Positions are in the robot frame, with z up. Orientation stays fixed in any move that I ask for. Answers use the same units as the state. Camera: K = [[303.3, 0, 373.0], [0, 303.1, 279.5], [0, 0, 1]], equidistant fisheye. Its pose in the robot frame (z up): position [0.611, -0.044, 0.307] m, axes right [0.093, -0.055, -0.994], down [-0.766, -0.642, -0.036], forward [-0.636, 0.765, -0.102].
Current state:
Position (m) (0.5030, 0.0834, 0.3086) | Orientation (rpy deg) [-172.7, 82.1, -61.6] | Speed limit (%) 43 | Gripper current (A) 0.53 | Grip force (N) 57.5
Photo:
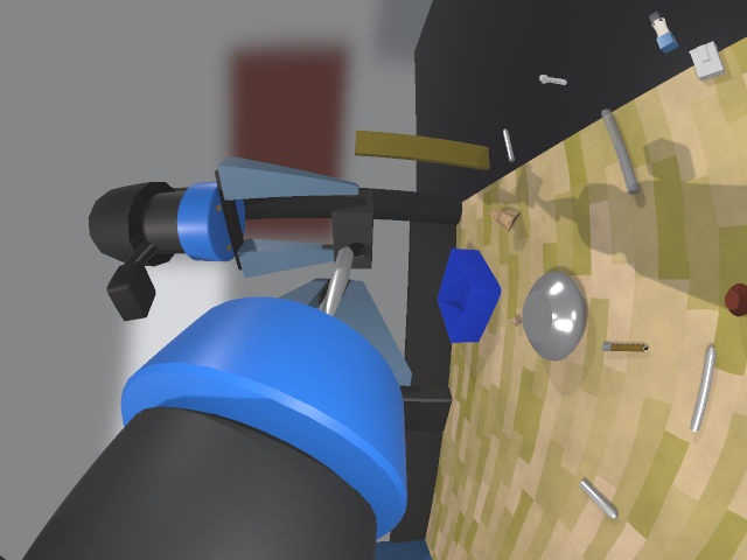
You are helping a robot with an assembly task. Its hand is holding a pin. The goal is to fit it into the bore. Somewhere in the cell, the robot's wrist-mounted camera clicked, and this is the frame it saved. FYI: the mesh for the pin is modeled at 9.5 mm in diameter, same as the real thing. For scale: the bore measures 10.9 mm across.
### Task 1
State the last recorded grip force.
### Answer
57.5 N

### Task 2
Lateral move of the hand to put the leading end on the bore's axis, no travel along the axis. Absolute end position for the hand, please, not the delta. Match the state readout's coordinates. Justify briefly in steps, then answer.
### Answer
Now at (0.5030, 0.0834, 0.3086)
Move by (-0.0018, -0.0001, -0.0060)
x: 0.5030 - 0.0018 = 0.5012
y: 0.0834 - 0.0001 = 0.0833
z: 0.3086 - 0.0060 = 0.3026
Answer: (0.5012, 0.0833, 0.3026)

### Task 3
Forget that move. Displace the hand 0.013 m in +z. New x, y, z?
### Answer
(0.5030, 0.0834, 0.3216)
